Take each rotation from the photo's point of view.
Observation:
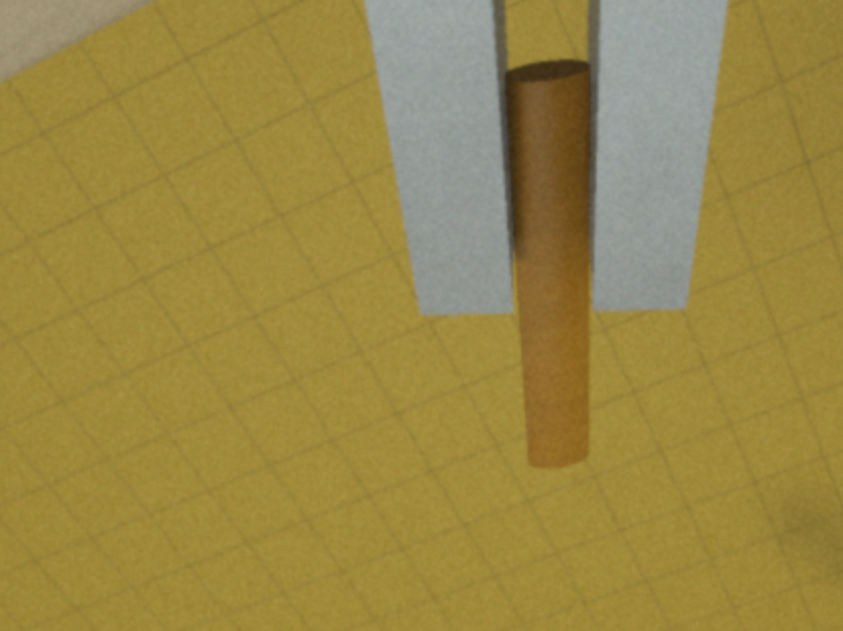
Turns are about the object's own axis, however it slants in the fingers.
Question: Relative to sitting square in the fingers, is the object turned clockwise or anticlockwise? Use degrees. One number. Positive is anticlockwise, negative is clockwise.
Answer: 12
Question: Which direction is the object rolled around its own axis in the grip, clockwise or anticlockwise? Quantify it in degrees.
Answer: Anticlockwise, 12°
